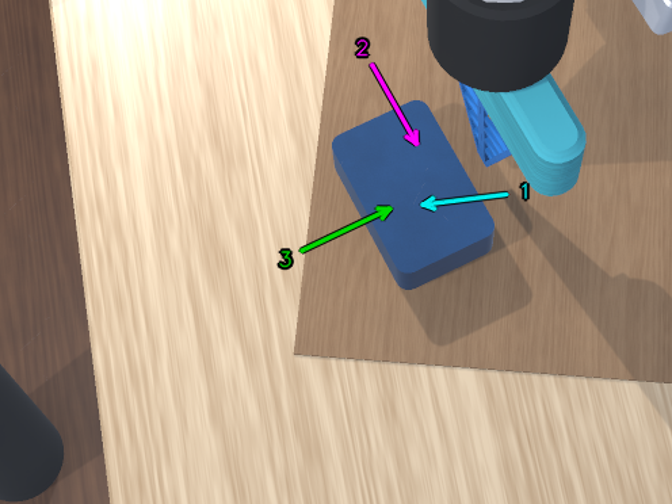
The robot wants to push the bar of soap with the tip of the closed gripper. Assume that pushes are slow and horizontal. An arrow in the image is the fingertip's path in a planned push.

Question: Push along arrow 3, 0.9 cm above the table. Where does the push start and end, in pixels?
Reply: From (301, 250) to (389, 208)

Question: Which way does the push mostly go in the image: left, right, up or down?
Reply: right

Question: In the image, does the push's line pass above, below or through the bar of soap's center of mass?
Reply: Through it

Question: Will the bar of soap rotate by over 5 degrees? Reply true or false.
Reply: false
